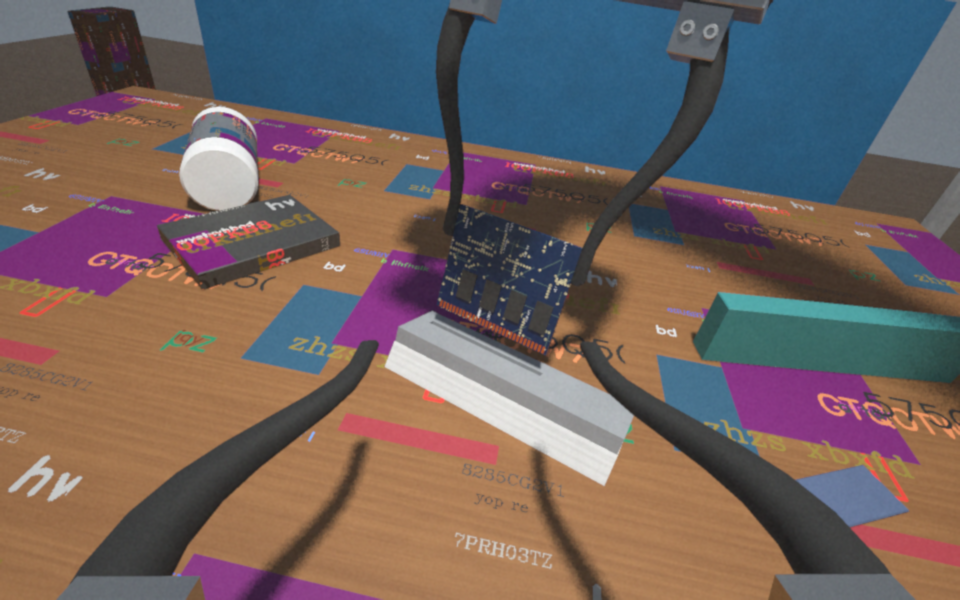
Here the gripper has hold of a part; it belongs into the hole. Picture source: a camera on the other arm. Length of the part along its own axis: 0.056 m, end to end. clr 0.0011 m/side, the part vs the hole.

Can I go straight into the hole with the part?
Yes. It's lined up and straight, so slide it straight in.

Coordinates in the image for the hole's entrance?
(483, 346)

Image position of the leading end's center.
(489, 328)

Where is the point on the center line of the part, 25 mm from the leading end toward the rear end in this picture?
(501, 284)

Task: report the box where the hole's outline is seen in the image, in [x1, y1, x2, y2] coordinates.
[429, 320, 542, 376]

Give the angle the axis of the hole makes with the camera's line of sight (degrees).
63

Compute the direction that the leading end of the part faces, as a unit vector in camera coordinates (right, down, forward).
[-0.25, 0.90, 0.37]

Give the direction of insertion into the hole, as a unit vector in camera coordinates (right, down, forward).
[-0.25, 0.90, 0.37]

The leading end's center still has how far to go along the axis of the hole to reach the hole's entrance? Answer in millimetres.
10.8 mm

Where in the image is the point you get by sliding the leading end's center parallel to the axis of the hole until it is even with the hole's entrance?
(483, 346)
